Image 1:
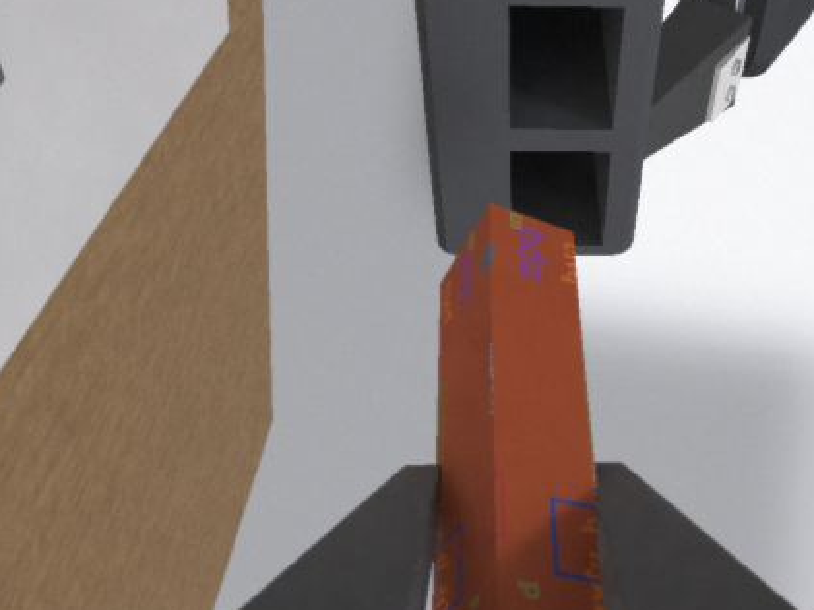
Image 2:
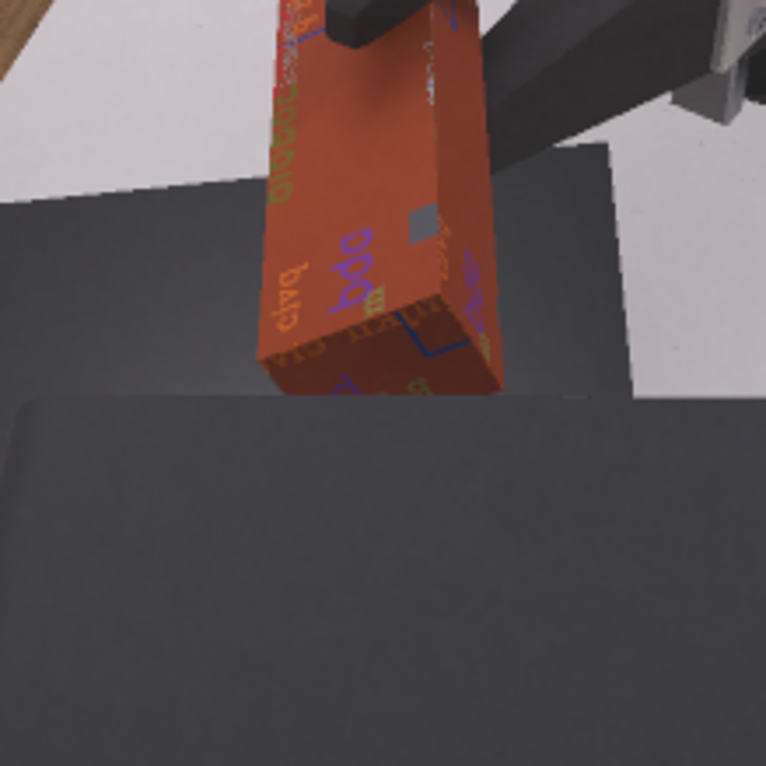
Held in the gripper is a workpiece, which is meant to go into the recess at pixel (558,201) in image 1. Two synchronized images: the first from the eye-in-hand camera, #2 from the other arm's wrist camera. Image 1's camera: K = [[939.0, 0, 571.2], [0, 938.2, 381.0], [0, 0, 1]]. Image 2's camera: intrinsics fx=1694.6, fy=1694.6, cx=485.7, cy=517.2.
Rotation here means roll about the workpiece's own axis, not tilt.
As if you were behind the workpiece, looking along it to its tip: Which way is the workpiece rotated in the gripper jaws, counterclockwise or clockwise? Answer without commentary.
Clockwise
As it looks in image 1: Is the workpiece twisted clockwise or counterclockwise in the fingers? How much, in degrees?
26 deg clockwise
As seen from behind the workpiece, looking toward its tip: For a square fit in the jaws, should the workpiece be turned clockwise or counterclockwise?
Counterclockwise
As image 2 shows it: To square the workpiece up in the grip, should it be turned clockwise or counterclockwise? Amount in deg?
26 deg clockwise
